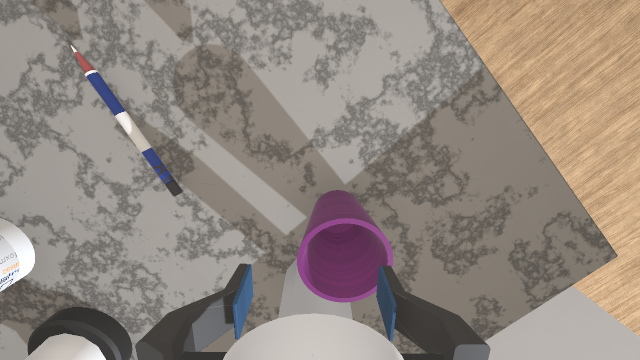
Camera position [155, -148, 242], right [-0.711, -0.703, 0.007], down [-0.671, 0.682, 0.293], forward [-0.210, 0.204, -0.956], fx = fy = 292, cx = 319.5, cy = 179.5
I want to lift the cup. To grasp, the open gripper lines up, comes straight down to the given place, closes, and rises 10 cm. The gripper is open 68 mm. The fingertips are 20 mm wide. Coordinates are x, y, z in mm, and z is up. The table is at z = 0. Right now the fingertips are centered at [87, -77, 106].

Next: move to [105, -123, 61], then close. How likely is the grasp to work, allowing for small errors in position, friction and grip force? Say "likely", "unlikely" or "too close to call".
unlikely
